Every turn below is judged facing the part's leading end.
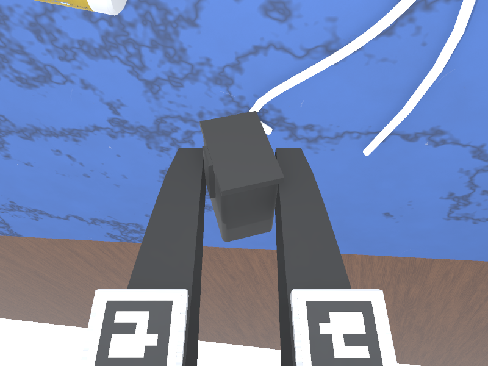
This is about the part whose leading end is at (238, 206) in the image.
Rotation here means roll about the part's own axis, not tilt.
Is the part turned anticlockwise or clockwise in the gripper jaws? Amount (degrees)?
16° clockwise
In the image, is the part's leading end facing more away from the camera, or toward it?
away
